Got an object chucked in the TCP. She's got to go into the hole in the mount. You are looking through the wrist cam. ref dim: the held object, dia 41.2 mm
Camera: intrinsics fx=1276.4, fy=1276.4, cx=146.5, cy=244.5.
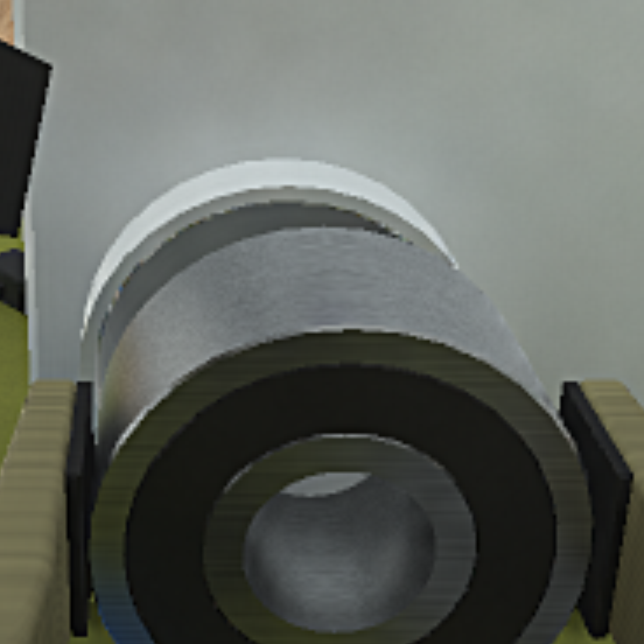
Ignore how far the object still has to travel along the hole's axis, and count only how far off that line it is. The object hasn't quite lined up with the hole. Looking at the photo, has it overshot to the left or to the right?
It has overshot to the right.
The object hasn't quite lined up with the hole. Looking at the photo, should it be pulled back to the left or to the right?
It should be pulled back to the left.
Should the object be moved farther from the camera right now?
Yes
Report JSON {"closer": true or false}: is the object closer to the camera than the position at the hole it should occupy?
{"closer": true}
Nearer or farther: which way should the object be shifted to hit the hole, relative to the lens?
Farther
